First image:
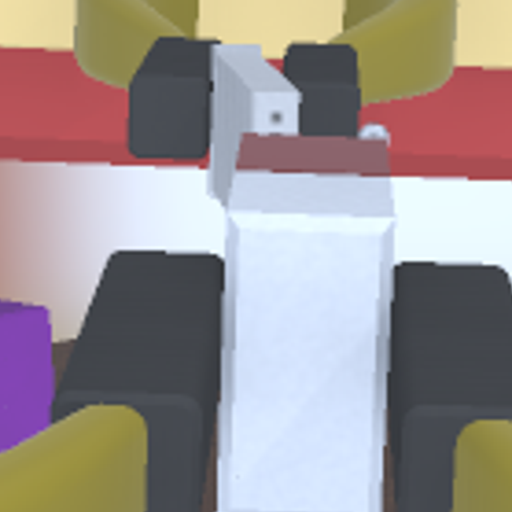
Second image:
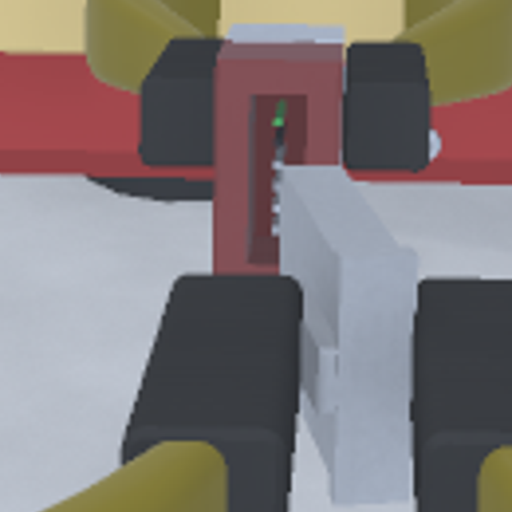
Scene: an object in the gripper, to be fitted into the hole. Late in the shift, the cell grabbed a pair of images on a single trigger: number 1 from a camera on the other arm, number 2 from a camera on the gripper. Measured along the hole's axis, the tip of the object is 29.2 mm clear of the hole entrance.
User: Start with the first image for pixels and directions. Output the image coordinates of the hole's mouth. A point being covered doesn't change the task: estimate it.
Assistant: (308, 267)

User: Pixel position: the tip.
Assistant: (274, 169)

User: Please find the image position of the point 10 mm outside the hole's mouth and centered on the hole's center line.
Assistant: (310, 232)

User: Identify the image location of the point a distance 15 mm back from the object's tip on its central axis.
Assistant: (249, 139)

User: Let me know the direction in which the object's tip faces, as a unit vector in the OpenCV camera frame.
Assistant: [0.21, 0.15, -0.97]

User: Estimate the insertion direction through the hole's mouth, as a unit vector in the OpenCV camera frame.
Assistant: [0.01, 0.19, -0.98]

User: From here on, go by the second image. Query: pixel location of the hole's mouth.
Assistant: (276, 180)

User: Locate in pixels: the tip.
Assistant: (307, 260)

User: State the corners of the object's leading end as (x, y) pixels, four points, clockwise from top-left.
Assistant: (280, 165), (339, 163), (334, 353), (276, 356)

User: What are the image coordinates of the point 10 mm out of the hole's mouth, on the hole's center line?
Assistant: (271, 205)

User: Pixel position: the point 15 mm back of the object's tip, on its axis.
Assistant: (344, 325)

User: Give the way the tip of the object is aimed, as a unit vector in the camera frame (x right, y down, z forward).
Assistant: [-0.23, -0.18, 0.96]

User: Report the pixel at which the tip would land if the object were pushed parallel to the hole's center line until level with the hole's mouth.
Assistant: (317, 177)

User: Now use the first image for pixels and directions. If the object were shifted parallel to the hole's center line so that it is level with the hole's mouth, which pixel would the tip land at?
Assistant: (263, 261)

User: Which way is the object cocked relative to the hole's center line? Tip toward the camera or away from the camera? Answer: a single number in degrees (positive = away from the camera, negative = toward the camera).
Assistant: -3

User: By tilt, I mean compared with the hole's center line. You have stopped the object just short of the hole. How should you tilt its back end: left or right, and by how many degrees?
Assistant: Right, 11°

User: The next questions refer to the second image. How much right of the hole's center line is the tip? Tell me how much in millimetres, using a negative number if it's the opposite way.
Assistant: 3.7

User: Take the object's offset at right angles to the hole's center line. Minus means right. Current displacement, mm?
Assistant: -3.7 mm
